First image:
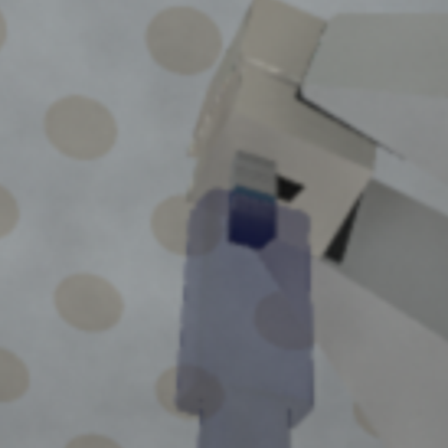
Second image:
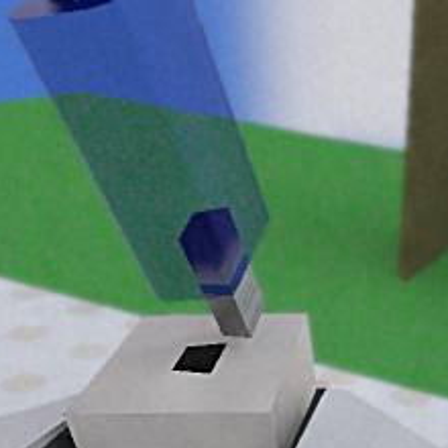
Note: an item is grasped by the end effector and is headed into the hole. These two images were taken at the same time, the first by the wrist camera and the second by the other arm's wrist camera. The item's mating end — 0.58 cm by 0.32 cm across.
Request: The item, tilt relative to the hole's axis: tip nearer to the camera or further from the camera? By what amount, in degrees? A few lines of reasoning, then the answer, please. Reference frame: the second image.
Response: If it were straight, the item would be seen about 67° from end-on
It's seen about 58° from end-on
Its back end leans 67 - 58 = 9° nearer to the camera, so its tip points further from the camera
Answer: Further, 9°
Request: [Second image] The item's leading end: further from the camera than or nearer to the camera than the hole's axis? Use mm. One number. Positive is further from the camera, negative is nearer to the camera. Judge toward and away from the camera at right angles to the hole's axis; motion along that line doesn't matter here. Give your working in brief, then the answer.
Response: The second image: tip at (244, 321), hole at (199, 357)
The first image: tip at (250, 161), hole at (277, 186)
Let g be the gap along the axis, d the offset away from the second image's camera, and s the offset to the right in the second image
s ≈ 4.9 mm
In the second image it looks 2.8 mm out along the axis: 0.91 g + 0.42 d - 0.02 s = 2.8
In the first image it looks -4.2 mm across the axis (right is positive): -1.0 d - 0.08 s = -4.2
Solving: g = 1.4 mm, d = 3.8 mm
Answer: 3.8
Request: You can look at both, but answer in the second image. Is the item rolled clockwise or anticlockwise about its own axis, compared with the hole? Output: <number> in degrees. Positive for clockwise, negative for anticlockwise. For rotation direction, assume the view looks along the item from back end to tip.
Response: 6
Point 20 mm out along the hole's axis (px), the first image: (251, 317)
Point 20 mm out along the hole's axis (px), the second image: (144, 132)
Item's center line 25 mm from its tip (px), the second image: (127, 51)
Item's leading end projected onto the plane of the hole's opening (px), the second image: (246, 334)
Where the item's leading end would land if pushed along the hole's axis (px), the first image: (252, 154)
